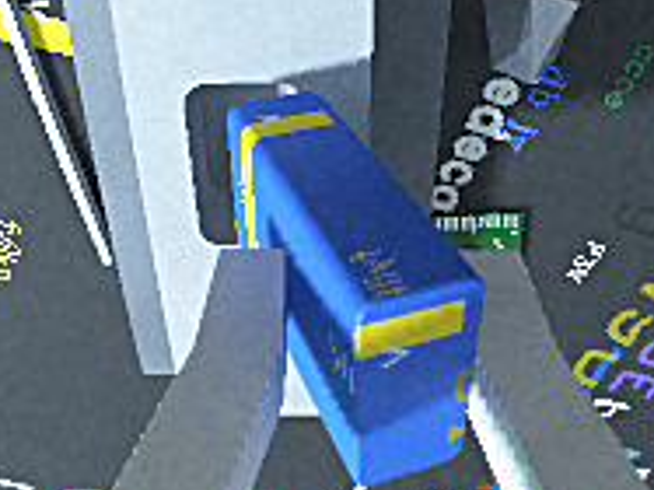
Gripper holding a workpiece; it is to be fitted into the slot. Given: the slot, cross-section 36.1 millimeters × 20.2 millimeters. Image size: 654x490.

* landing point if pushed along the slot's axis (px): (279,162)

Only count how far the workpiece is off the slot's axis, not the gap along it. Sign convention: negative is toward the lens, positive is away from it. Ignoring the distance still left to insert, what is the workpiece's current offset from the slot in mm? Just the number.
-2.1

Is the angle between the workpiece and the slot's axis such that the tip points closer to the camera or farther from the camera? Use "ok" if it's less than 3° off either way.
farther
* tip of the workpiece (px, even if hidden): (278,180)

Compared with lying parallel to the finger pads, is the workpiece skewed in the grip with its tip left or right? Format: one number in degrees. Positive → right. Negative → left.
-20.4
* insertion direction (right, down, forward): [0.00, -0.73, 0.69]
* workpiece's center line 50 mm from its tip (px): (400,367)
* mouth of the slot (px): (247,169)
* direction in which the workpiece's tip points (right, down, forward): [-0.35, -0.60, 0.72]
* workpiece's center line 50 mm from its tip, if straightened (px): (266,415)

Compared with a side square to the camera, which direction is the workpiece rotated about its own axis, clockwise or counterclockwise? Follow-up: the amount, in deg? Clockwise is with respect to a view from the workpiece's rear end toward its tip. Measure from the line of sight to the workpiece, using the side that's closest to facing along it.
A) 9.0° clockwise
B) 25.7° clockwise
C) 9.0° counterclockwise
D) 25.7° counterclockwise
B
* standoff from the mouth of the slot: 5.3 mm
